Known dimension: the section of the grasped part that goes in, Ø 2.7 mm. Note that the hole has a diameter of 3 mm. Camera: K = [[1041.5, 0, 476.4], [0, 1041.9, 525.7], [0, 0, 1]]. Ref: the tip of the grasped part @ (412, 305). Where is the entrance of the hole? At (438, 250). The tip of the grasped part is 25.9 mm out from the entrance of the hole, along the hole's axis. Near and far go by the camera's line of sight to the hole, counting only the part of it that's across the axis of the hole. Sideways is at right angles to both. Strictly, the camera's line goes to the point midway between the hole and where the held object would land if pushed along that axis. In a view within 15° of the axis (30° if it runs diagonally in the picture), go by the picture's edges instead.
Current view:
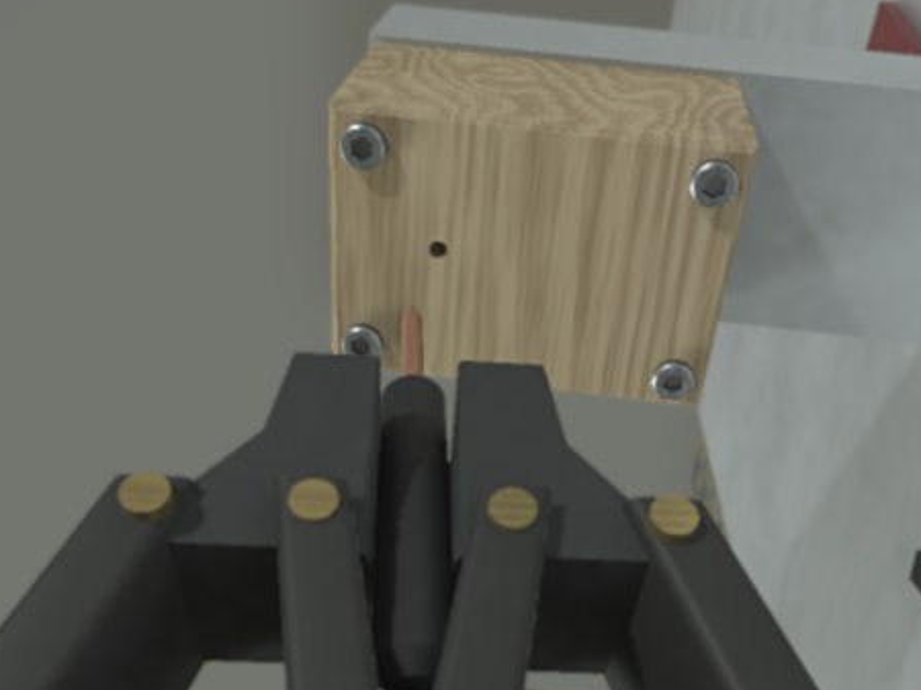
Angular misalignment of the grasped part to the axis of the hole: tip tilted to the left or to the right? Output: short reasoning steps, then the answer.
Tip at (412, 305)
50 mm back along its center line: (413, 553)
If it were straight, that would be at (332, 524)
The difference has a component of 86.9 px to the right
At about 10.04 px/mm, that's 86.9 / 10.04 = 8.7 mm
Its tail end leans asin(8.7 / 50) = 10° that way, so its tip points to the left
Answer: Left
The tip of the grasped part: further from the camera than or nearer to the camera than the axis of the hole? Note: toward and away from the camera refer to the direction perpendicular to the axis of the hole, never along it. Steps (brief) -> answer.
Tip at (412, 305), hole at (438, 250)
Gap along the axis ≈ 25.9 mm
Pushed straight in, it lands at (438, 234)
Its miss has a component of 15.2 px nearer to the camera
Scale that way ≈ 6.0 px/mm
Offset = 15.2 / 6.0 = 2.5 mm
Answer: Nearer
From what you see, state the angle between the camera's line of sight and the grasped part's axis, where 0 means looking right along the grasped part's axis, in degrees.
29 degrees
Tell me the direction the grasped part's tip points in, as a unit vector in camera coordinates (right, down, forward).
[-0.05, -0.66, 0.75]
